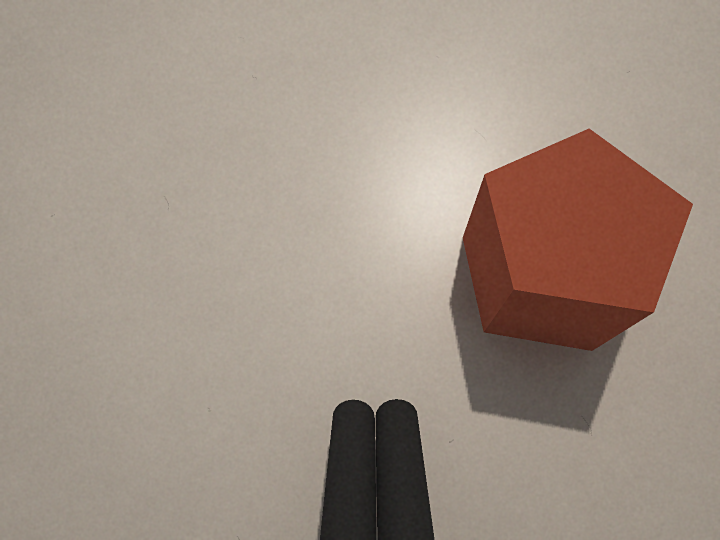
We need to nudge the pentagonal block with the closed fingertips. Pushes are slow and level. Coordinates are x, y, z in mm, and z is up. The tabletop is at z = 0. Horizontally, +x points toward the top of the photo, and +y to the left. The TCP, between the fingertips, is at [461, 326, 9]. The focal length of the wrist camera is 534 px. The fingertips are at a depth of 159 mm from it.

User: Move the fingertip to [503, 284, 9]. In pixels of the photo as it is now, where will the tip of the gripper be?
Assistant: [505, 284]

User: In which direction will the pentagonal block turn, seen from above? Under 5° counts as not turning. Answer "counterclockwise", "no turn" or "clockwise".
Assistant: no turn
